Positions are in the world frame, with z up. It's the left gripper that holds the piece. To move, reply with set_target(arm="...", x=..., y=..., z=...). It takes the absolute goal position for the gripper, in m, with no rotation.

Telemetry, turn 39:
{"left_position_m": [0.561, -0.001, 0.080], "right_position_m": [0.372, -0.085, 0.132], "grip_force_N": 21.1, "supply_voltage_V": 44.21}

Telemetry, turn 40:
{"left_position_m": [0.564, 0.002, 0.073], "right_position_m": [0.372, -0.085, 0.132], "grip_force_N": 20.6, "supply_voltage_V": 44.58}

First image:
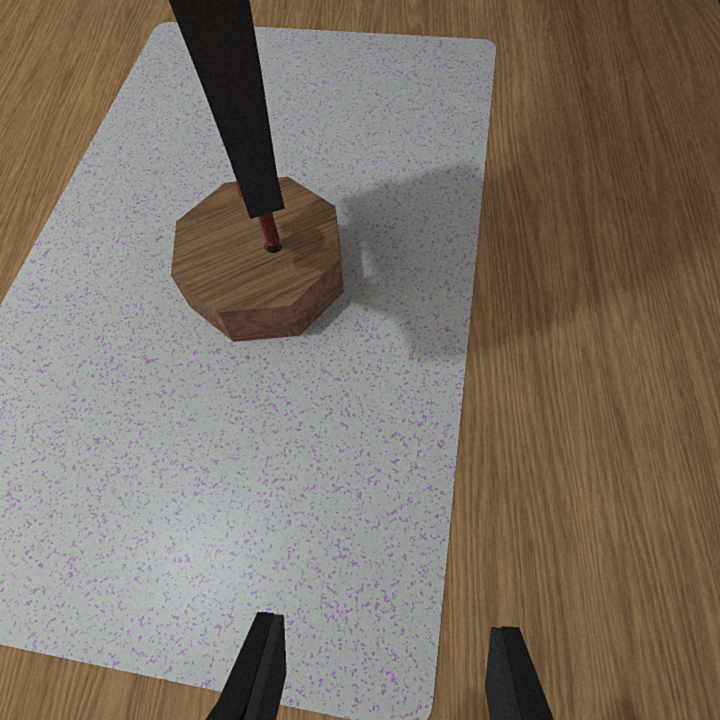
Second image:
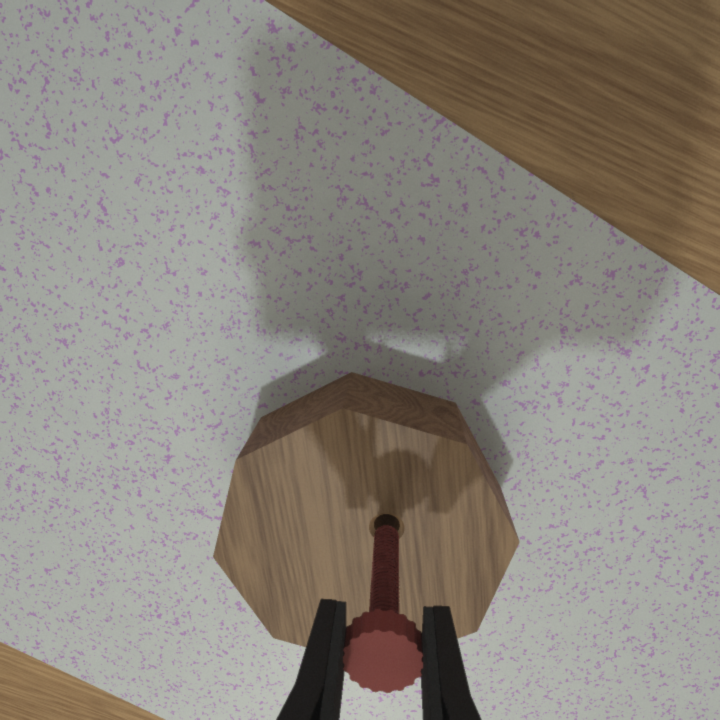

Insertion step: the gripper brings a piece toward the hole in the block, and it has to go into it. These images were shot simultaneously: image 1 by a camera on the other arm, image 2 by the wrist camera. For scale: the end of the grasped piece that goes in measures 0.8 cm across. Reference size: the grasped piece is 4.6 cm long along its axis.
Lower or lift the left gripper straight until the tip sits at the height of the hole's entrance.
set_target(arm="left", x=0.564, y=0.002, z=0.069)
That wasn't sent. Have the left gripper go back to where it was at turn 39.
set_target(arm="left", x=0.561, y=-0.001, z=0.080)
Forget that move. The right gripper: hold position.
set_target(arm="right", x=0.372, y=-0.085, z=0.132)
